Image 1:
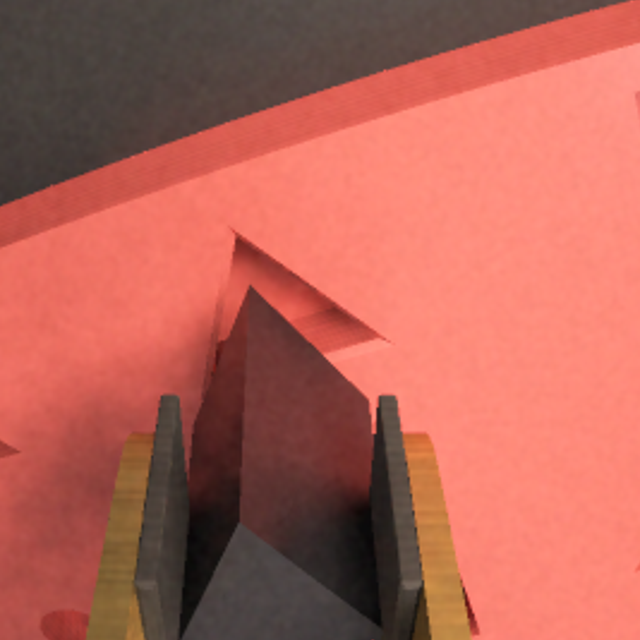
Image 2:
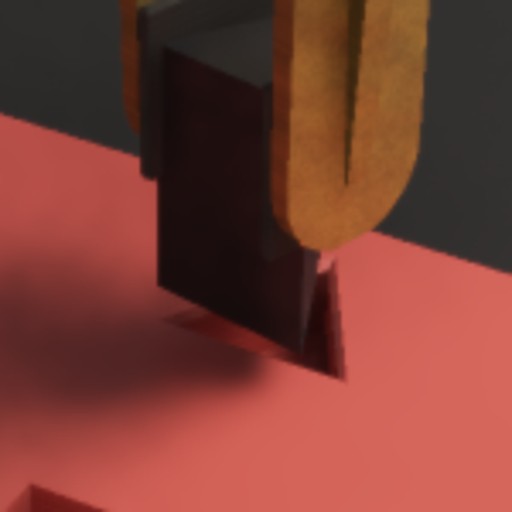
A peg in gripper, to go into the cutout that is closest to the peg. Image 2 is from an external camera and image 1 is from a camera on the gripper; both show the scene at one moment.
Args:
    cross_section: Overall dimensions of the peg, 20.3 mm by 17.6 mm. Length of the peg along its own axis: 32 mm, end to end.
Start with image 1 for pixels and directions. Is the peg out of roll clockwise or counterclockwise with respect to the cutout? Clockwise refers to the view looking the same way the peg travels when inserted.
Clockwise

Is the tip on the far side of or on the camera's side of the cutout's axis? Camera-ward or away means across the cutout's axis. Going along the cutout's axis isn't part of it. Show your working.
Image 1: tip at (270, 372), cutout at (275, 327)
Image 2: tip at (259, 295), cutout at (280, 318)
Let g be the gap along the axis, d the offset away from image 1's camera, and s the offset to the right in image 1
s ≈ -0.4 mm
In image 1 it looks 4.9 mm out along the axis: 0.59 g + 0.81 d = 4.9
In image 2 it looks 2.5 mm out along the axis: 0.79 g - 0.41 d - 0.45 s = 2.5
Solving: g = 4.4 mm, d = 2.8 mm
Final answer: Far side

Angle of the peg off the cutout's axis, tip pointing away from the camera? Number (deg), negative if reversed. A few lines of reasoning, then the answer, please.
Tip at (270, 372)
30 mm back along its center line: (268, 590)
If it were straight, that would be at (268, 590)
The difference has a component of 0.1 px towards the camera
At about 7.12 px/mm, that's 0.1 / 7.12 = 0.0 mm
Its tail end leans asin(0.0 / 30) = 0° that way
Final answer: 0
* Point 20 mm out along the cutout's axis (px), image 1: (274, 451)
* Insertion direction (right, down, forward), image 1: [0.00, -0.61, 0.80]
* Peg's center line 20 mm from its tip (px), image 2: (262, 148)
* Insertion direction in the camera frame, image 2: [-0.03, 0.80, 0.59]
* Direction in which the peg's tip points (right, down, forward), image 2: [-0.03, 0.80, 0.59]
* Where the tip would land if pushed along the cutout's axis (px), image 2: (259, 326)
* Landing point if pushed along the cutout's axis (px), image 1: (271, 348)
